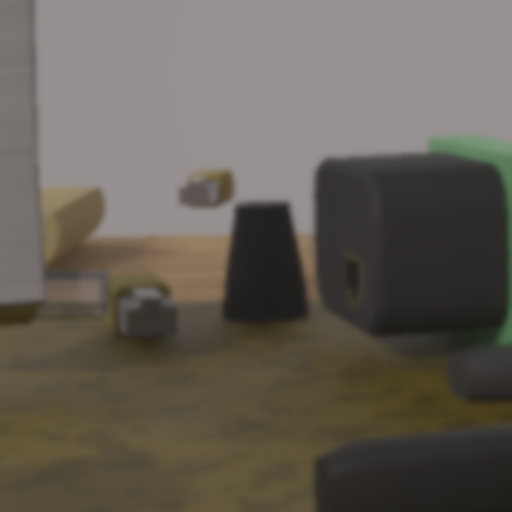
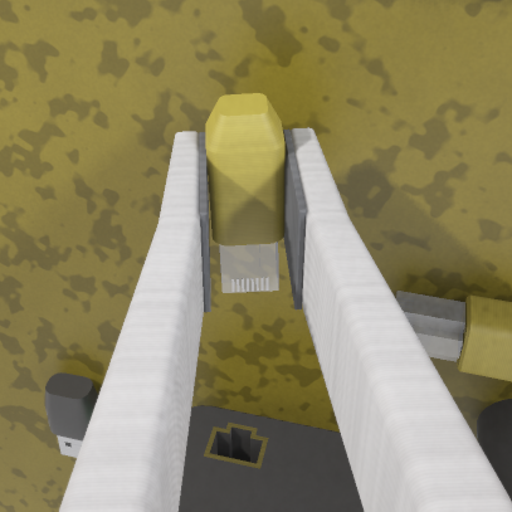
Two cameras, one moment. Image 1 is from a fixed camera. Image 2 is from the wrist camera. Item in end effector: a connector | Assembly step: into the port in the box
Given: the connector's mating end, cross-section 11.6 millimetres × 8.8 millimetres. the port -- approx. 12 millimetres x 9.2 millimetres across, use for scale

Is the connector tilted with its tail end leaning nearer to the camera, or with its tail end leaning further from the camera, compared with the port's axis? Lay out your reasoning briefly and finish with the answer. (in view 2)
If it were straight, the connector would be seen about 50° from end-on
It's seen about 47° from end-on
Its tail end leans 50 - 47 = 3° nearer to the camera, so its leading end points further from the camera
So: Nearer
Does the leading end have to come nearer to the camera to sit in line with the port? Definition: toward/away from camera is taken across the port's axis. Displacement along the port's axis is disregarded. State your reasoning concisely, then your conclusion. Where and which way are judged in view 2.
View 2: leading end at (249, 281), port at (236, 447)
View 1: leading end at (104, 290), port at (353, 275)
Let g be the gap along the axis, d the offset away from view 2's camera, and s the offset to the right in view 2
s ≈ 3.3 mm
In view 2 it looks 32.6 mm out along the axis: 0.62 g + 0.79 d - 0.01 s = 32.6
In view 1 it looks 53.1 mm out along the axis: 0.97 g - 0.03 d + 0.25 s = 53.1
Solving: g = 53.9 mm, d = -1.0 mm
So: No
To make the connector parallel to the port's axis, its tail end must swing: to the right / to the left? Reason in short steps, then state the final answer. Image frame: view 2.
Leading end at (249, 281)
30 mm back along its center line: (245, 163)
If it were straight, that would be at (249, 159)
The difference has a component of 4.5 px to the left
At about 5.31 px/mm, that's 4.5 / 5.31 = 0.8 mm
Its tail end leans asin(0.8 / 30) = 2° that way, so its leading end points to the right
So: Right
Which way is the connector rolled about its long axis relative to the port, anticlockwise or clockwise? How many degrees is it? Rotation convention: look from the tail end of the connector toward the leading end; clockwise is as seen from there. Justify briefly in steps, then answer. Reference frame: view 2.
Across its leading end, its midline runs from (222, 283) to (277, 280)
Matched to the port, that would run from (222, 277) to (276, 285)
So it's rolled about 17° anticlockwise
So: Anticlockwise, 17°
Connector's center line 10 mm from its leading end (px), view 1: (57, 291)
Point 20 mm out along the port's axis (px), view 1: (263, 281)
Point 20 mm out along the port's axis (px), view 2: (235, 391)
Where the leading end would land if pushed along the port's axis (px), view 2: (249, 449)
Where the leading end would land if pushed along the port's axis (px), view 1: (349, 273)
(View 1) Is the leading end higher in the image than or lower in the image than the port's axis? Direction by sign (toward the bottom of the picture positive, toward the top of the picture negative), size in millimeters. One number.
-0.5
